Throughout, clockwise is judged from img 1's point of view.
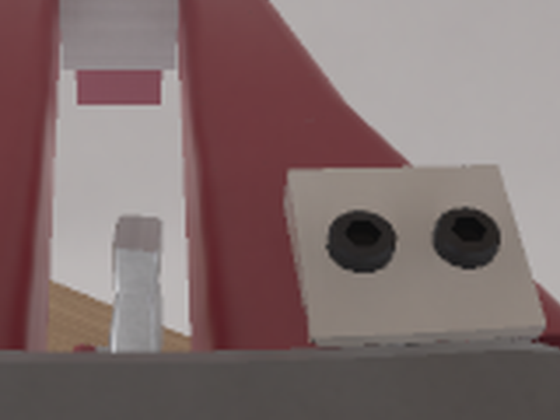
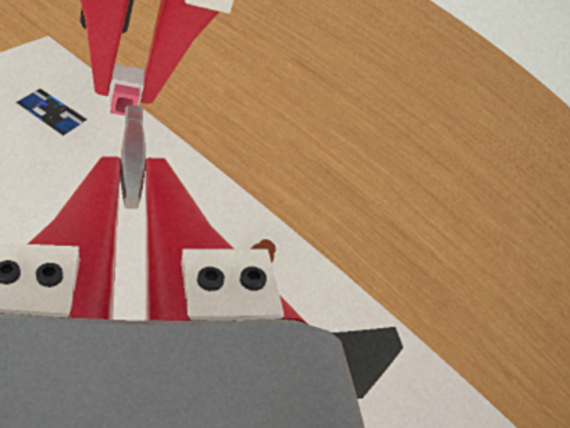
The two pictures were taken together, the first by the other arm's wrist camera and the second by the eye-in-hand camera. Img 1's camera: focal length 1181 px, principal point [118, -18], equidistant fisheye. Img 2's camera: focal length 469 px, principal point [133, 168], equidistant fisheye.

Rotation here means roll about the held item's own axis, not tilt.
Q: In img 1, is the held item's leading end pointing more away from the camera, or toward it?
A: toward
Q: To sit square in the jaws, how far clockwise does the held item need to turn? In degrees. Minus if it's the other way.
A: 3
